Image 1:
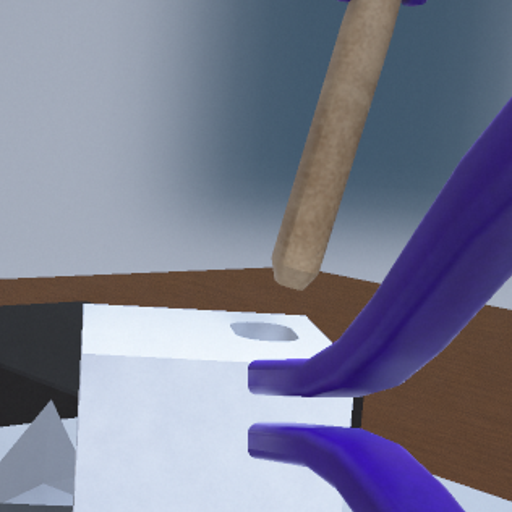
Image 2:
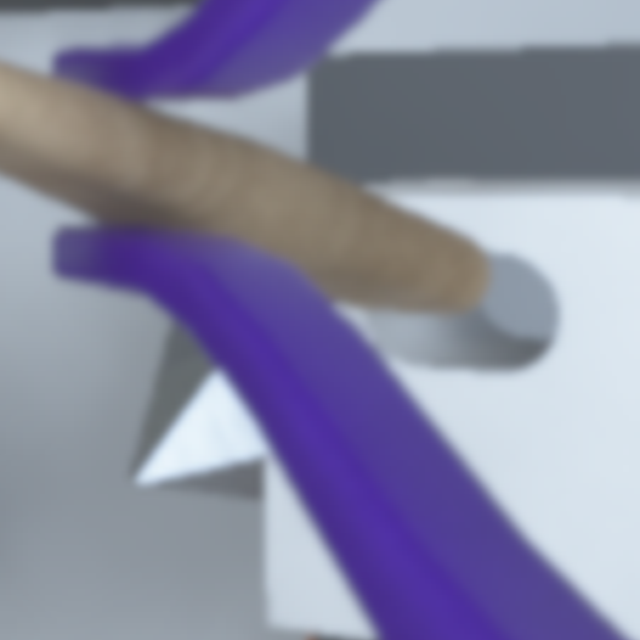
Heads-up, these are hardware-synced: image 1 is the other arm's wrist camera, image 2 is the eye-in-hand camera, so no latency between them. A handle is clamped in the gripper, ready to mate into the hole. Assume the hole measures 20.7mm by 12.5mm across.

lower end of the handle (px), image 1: (288, 284)
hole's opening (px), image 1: (263, 331)
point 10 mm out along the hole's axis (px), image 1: (268, 281)
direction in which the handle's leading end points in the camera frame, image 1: [-0.27, 0.94, 0.19]
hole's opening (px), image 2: (459, 310)
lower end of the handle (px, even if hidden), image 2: (423, 277)
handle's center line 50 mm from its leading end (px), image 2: (193, 188)
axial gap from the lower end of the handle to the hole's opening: 9 mm
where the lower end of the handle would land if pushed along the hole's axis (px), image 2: (456, 270)
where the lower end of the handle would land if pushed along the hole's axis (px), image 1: (284, 332)
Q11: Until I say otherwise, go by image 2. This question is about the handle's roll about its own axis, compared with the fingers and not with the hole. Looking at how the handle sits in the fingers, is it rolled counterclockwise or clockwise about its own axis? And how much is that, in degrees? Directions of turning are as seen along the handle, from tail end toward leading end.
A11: 0°
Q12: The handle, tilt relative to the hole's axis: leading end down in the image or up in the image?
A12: down
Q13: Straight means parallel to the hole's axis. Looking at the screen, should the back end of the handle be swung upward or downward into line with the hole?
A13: downward
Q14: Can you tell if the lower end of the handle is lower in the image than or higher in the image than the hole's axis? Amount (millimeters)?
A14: higher, 4 mm
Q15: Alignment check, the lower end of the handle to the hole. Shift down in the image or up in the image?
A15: down
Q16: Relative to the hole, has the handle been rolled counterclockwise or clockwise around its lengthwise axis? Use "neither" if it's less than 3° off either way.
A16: neither
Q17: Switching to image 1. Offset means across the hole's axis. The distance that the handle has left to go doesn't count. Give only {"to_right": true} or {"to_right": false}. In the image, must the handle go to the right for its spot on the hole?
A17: {"to_right": false}
